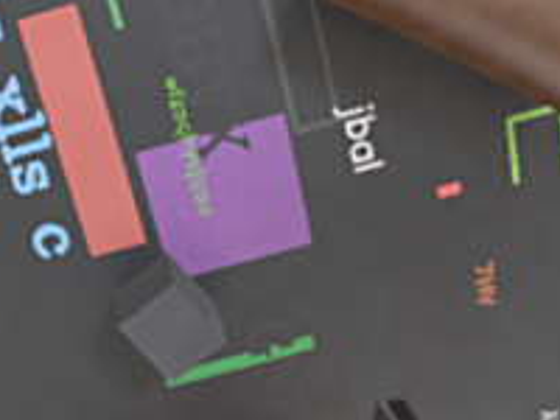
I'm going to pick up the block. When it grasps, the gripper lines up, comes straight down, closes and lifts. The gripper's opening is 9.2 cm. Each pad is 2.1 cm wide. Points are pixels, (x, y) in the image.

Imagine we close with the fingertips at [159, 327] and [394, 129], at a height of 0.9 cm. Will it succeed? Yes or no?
No
